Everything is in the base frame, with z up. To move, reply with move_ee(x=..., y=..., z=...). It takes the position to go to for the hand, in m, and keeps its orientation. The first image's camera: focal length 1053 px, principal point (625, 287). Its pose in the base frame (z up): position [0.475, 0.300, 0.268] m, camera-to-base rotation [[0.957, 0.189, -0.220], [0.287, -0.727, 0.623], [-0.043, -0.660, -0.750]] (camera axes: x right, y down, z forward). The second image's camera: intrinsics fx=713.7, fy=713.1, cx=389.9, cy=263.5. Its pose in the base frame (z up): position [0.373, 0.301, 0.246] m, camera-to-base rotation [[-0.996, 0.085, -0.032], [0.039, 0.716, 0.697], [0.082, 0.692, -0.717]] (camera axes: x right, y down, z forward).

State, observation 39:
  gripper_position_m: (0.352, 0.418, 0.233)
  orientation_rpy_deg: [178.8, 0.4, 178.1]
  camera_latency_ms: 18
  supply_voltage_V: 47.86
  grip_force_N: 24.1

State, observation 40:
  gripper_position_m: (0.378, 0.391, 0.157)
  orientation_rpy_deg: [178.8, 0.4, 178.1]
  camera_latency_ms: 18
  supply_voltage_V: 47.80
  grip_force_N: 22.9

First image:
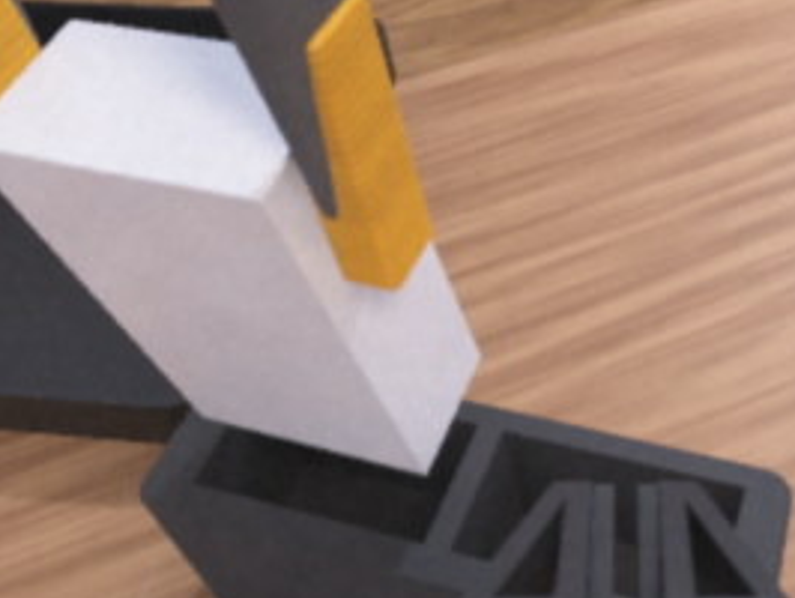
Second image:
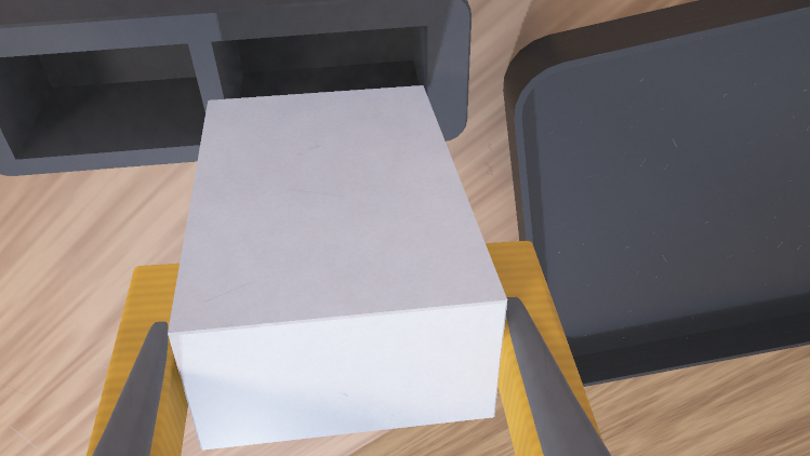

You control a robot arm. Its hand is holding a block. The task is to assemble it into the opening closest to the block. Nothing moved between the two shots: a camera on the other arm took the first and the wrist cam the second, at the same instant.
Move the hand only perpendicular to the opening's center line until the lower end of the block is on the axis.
move_ee(x=0.376, y=0.385, z=0.157)
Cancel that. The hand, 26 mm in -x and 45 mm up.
move_ee(x=0.352, y=0.391, z=0.202)
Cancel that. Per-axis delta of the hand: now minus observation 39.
(0.026, -0.027, -0.076)
